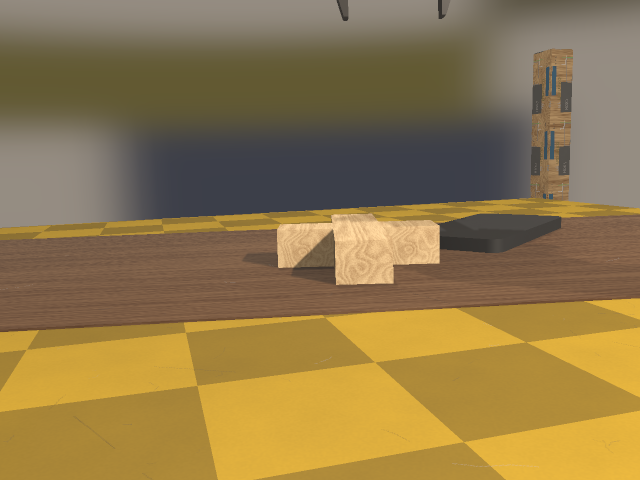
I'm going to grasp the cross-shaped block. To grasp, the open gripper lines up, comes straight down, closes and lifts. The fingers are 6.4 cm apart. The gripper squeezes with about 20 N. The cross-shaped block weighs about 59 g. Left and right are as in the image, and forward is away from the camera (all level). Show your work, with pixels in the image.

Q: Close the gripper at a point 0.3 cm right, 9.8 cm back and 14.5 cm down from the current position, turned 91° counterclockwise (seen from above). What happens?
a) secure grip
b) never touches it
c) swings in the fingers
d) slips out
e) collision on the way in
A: Open fingertips: [412, 239] and [439, 257]
Their height above the table: 0.6 cm
Way in: clear.
The fingers overlap it by 1.4 cm from their tips.
Width at the pads: 2.6 cm
Once gripped, the pads press on it head-on.
Weight: about 59 g
Center of mass: [356, 243], 3.8 cm horizontally from the middle of where it's gripped
The pads can hold that.
Answer: a
